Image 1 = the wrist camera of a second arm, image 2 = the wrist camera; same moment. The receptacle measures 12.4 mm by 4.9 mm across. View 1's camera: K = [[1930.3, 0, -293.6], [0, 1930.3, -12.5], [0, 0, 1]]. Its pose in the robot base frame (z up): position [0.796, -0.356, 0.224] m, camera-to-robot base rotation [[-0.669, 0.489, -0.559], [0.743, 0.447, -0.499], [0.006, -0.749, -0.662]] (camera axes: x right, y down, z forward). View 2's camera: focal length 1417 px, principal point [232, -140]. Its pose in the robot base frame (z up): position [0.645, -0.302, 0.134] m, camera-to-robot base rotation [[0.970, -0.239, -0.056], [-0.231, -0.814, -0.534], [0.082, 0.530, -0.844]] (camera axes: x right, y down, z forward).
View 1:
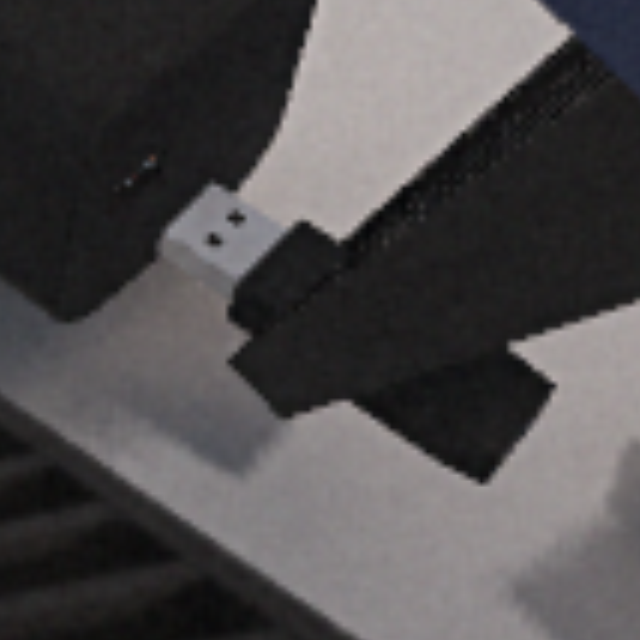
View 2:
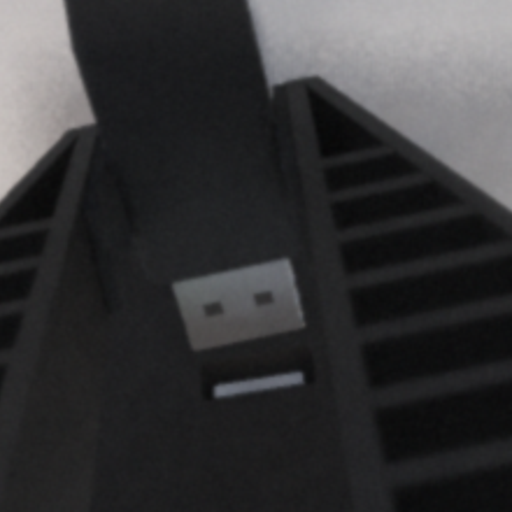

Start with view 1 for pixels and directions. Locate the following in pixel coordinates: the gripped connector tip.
[184, 216]
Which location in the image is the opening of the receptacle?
[137, 182]
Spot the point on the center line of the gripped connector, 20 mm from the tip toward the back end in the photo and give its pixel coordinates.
[317, 302]
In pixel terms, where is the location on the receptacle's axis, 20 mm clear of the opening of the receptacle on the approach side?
[261, 267]
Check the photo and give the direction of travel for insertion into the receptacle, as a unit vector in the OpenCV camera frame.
[-0.68, -0.49, 0.55]
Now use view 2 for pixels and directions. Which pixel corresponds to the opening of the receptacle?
[256, 372]
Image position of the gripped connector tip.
[246, 324]
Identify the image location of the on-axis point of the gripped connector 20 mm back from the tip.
[208, 187]
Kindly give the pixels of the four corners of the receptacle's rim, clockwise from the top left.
[199, 363], [310, 345], [316, 382], [202, 401]
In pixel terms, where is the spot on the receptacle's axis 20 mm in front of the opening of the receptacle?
[230, 246]
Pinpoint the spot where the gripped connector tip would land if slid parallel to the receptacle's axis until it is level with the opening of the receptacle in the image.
[256, 371]
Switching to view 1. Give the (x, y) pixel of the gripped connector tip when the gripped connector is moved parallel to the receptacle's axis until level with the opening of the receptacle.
[137, 183]
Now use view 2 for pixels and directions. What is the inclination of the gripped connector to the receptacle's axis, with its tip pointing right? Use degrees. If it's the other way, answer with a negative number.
2.9
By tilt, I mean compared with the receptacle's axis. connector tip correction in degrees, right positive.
-2.9
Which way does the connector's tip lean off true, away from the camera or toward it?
Toward
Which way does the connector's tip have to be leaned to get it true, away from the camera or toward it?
Away
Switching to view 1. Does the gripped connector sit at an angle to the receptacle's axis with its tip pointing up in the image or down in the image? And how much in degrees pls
1.1° down
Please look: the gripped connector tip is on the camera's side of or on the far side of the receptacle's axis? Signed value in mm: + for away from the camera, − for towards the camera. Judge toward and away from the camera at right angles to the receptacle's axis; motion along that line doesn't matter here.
0.2
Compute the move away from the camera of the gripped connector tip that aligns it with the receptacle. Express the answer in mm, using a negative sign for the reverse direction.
-0.2
